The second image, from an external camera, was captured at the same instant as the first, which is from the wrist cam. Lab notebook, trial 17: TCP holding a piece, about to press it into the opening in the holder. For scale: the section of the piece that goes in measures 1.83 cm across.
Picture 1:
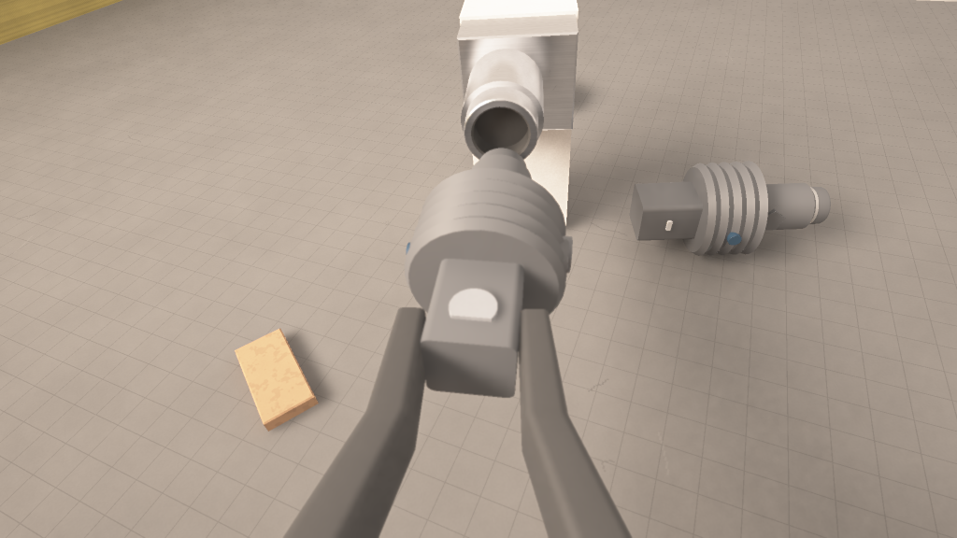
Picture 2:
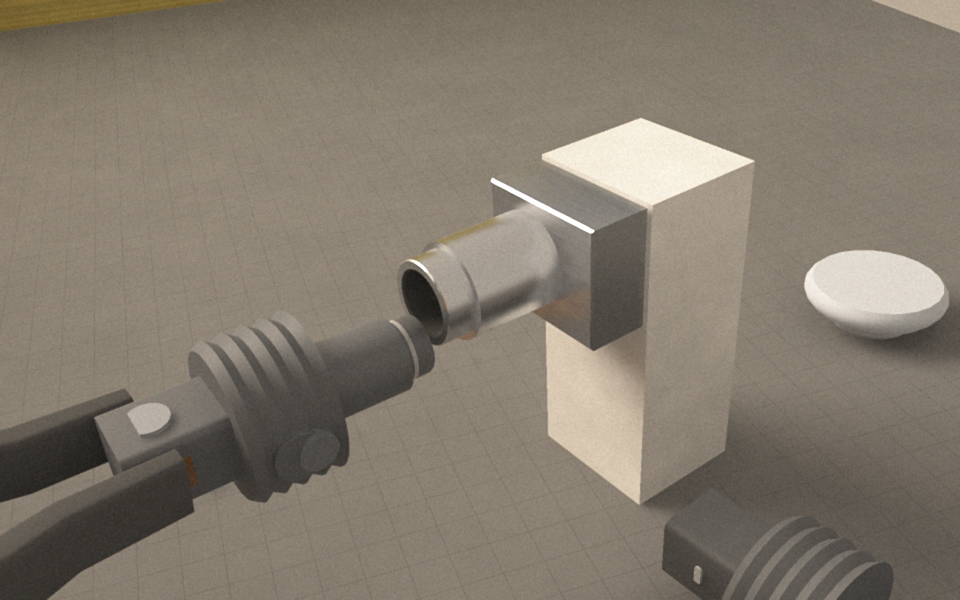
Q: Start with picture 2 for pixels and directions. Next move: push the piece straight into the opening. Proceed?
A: Not yet. Tilt the piece's tail end 2 degrees nearer to the camera, pivoting on its tip. Move the piece 10.1 mm toward the top of the picture and 7.5 mm nearer to the camera. Then slide it straight in.
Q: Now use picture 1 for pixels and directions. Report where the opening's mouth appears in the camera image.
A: [500, 134]
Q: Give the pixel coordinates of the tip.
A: [502, 168]
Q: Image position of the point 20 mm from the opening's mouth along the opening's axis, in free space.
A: [497, 165]
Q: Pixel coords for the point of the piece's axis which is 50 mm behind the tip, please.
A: [487, 261]
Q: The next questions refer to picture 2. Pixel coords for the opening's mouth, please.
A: [421, 303]
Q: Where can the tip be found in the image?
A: [418, 342]
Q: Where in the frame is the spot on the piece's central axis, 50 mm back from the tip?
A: [260, 409]
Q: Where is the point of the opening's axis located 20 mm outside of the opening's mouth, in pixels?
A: [361, 329]
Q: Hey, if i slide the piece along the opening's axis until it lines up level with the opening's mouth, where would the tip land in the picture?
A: [425, 339]
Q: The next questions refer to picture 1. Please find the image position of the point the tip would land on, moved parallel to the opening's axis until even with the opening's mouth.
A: [502, 165]
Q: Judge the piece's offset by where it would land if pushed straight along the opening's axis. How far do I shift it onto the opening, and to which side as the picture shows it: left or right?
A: 1.7 mm to the left
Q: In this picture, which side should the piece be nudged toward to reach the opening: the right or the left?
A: It should be nudged toward the left.
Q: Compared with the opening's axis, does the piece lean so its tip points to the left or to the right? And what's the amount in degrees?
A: right, 2 degrees
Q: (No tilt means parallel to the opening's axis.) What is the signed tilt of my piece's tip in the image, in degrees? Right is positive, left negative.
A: 2°
